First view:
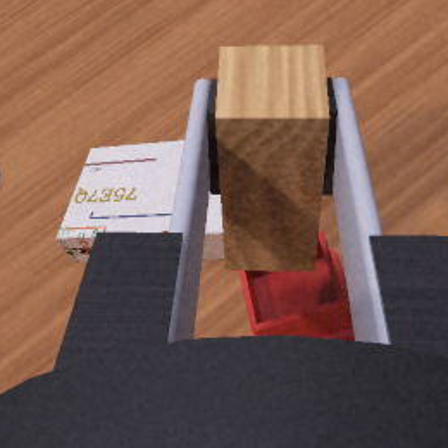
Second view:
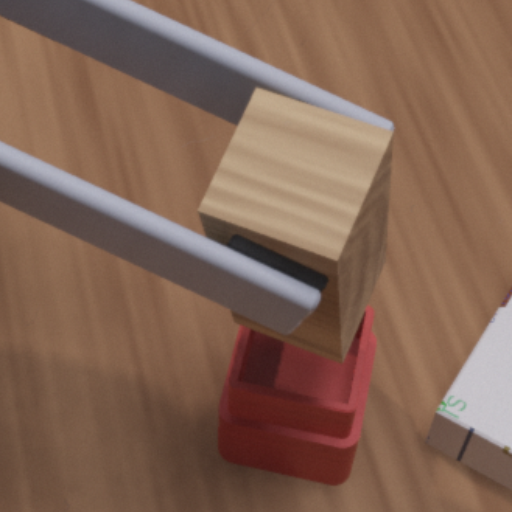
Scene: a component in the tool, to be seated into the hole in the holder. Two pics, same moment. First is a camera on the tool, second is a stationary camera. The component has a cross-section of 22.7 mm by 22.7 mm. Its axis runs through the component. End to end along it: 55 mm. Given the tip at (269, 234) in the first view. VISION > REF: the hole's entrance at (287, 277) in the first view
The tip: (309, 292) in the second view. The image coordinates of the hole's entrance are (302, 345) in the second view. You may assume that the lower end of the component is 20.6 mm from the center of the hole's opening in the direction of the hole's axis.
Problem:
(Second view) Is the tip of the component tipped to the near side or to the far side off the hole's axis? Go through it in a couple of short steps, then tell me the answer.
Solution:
Tip at (309, 292)
50 mm back along its center line: (297, 184)
If it were straight, that would be at (332, 121)
The difference has a component of 59.3 px to the near side
At about 4.84 px/mm, that's 59.3 / 4.84 = 12.3 mm
Its tail end leans asin(12.3 / 50) = 14° that way, so its tip points to the far side
Answer: Far side
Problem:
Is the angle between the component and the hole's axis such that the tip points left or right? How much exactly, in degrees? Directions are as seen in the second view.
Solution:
5° right
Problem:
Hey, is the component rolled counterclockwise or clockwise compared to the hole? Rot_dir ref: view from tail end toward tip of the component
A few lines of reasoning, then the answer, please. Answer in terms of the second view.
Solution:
Across its tip, its midline runs from (257, 272) to (364, 312)
Matched to the hole, that would run from (253, 282) to (367, 301)
So it's rolled about 12° clockwise
Answer: Clockwise
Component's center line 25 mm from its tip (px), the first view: (270, 172)
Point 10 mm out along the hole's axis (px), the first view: (279, 257)
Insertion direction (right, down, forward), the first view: [0.33, 0.66, 0.67]
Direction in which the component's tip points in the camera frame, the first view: [0.07, 0.68, 0.73]
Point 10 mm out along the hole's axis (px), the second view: (306, 320)
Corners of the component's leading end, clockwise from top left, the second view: (279, 224), (385, 261), (342, 364), (234, 322)
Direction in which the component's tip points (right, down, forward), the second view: [0.16, 0.34, 0.93]
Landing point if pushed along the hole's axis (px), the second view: (302, 345)
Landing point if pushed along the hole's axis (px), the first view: (288, 277)
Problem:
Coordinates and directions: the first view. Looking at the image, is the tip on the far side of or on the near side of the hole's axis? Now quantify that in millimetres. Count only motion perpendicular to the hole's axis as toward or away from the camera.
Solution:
0.0 mm
